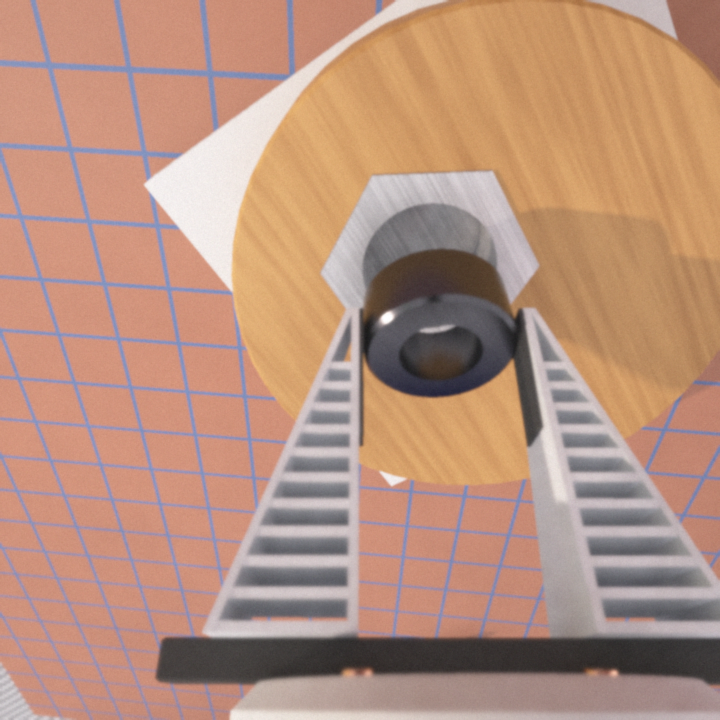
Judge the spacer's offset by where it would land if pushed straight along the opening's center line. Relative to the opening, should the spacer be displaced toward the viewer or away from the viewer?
Toward the viewer

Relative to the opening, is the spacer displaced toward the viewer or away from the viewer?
Away from the viewer

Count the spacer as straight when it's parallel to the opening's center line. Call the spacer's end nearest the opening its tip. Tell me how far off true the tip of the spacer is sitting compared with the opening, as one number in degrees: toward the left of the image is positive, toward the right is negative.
-3.7°

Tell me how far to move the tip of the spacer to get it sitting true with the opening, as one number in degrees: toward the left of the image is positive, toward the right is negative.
3.7°

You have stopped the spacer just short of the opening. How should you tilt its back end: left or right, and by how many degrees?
Right, 3.7°

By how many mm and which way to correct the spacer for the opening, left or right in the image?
0.9 mm right

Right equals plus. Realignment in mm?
0.9 mm

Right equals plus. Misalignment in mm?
-0.9 mm

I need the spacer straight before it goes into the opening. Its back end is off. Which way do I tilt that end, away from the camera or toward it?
Toward the camera.
